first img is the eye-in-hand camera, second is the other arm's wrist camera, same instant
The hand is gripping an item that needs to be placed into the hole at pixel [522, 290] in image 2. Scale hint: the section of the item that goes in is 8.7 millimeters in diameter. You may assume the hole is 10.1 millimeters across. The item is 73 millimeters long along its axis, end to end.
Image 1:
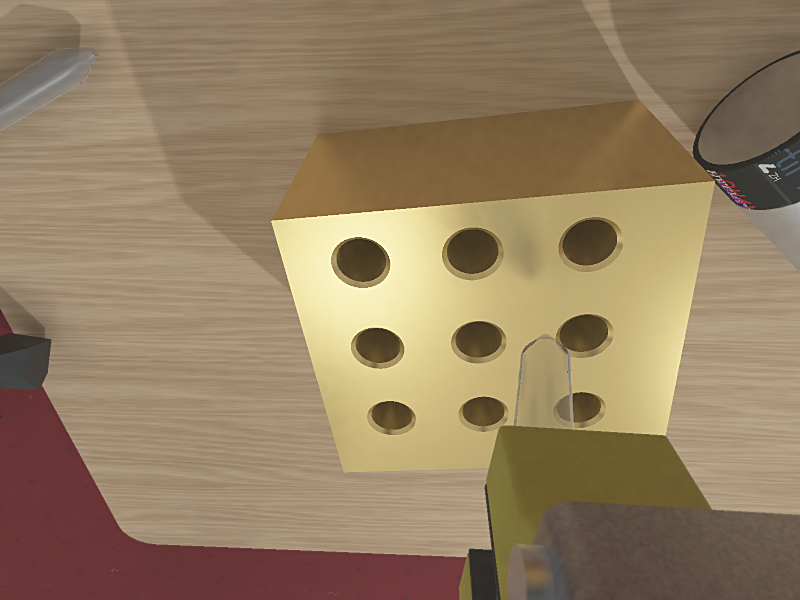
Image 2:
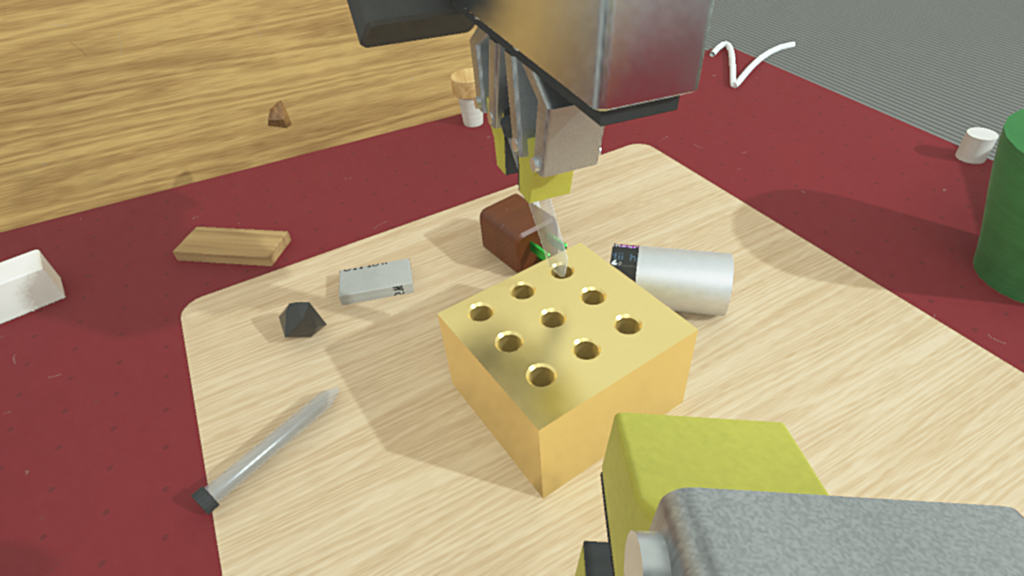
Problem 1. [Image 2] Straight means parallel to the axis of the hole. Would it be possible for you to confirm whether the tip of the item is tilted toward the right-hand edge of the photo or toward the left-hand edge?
It is tilted toward the right-hand edge.
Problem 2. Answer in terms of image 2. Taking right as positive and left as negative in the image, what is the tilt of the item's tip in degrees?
13°
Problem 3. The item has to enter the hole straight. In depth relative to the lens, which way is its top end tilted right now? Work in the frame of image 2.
Away from the lens
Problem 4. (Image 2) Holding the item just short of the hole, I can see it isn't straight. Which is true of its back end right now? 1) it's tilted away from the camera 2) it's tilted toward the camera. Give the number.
1
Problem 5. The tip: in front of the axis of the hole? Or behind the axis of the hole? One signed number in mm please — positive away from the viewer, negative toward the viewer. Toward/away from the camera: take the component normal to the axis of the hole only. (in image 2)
-4
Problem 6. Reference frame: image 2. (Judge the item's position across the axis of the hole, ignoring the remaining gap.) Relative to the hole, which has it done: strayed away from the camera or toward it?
toward
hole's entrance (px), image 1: (472, 254)
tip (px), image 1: (545, 338)
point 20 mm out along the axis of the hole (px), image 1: (477, 316)
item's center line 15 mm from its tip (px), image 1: (544, 382)
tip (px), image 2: (562, 275)
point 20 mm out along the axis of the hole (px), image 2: (519, 255)
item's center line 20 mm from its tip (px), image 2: (551, 238)
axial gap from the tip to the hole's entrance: 11 mm
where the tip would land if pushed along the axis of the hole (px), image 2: (562, 294)
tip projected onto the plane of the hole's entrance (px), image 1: (538, 304)
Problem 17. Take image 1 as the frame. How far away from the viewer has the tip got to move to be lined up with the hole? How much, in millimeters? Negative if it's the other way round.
-14
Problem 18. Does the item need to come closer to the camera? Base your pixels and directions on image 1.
Yes.
